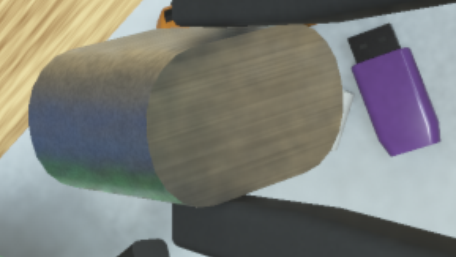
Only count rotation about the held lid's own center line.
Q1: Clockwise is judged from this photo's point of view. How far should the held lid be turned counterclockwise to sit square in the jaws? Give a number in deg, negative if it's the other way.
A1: -11
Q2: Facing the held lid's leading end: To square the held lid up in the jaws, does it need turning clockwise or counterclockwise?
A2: counterclockwise
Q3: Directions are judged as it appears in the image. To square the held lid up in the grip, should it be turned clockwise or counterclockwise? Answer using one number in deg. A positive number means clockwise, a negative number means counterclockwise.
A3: 11
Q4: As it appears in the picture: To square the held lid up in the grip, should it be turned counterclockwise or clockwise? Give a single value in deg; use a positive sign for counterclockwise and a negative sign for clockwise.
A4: -11
